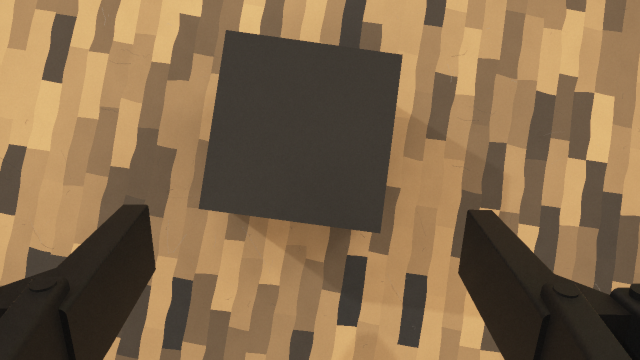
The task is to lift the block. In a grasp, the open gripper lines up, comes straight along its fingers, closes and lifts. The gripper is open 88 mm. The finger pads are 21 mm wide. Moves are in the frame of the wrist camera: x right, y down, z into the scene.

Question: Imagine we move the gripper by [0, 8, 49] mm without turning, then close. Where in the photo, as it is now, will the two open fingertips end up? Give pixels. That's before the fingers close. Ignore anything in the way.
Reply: [198, 242] and [424, 245]

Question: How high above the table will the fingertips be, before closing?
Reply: 17 mm

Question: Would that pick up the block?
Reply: No

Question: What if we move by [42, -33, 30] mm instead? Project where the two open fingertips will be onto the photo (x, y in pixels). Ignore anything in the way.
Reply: [303, 132] and [555, 137]

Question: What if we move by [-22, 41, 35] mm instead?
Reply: [125, 340] and [372, 342]

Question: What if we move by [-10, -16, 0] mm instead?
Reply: [115, 182] and [426, 187]
